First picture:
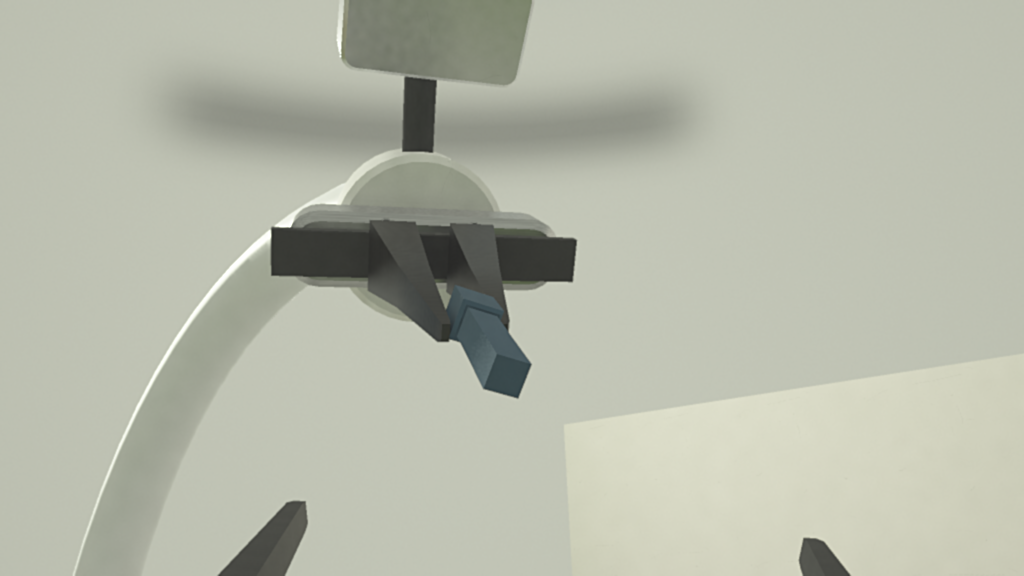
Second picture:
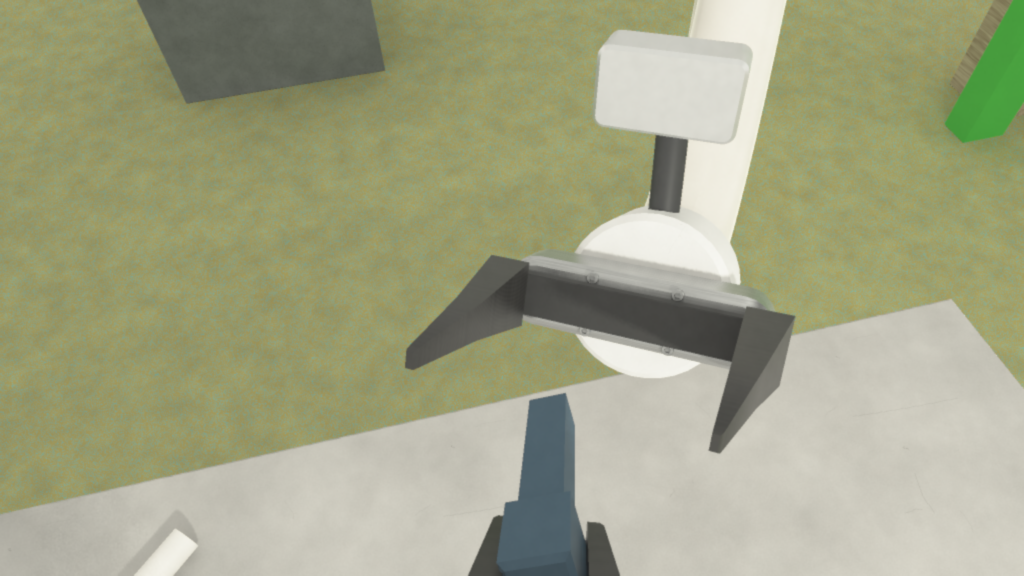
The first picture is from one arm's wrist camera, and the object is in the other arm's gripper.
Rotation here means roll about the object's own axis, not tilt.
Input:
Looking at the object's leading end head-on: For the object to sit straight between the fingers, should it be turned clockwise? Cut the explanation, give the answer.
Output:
No
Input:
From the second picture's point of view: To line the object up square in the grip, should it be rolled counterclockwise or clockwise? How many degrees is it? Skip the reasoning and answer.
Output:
Clockwise, 17°
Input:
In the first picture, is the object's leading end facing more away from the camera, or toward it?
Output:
Toward
